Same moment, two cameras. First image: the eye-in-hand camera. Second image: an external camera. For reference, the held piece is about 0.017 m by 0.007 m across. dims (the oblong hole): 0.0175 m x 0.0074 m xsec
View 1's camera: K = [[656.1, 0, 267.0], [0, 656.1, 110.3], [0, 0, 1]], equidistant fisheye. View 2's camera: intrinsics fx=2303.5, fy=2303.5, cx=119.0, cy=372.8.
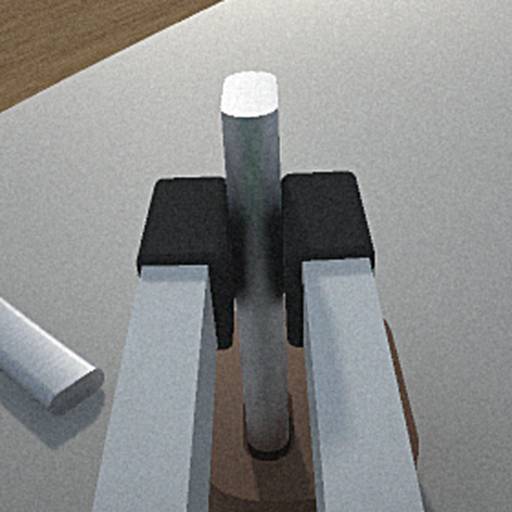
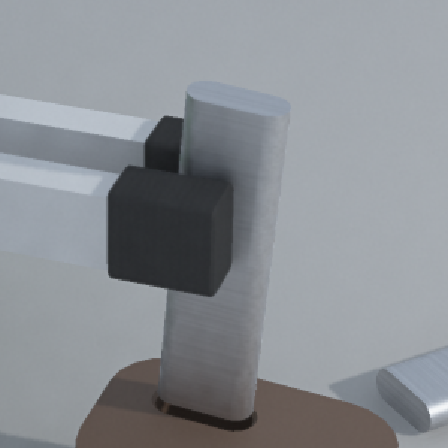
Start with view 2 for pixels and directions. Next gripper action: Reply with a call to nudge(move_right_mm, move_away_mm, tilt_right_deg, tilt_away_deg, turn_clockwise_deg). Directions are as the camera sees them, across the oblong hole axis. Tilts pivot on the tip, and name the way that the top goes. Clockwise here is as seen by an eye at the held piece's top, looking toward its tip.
nudge(0.0, 0.0, 0, 0, 0)
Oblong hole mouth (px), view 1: (268, 420)
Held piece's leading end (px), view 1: (268, 415)
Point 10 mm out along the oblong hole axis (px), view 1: (266, 382)
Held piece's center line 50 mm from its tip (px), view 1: (253, 159)
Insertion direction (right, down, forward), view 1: [0.04, 0.93, 0.37]
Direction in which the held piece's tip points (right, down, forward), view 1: [0.04, 0.93, 0.36]
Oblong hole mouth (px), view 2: (204, 408)
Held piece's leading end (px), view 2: (205, 400)
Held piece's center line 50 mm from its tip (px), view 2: (232, 150)
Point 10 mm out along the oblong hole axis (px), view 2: (209, 361)
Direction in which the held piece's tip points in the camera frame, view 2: [-0.07, 0.80, 0.59]
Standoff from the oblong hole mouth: 1.6 mm
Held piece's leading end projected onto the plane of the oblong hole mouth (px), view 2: (204, 408)
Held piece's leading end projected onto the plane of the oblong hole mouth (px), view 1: (268, 420)
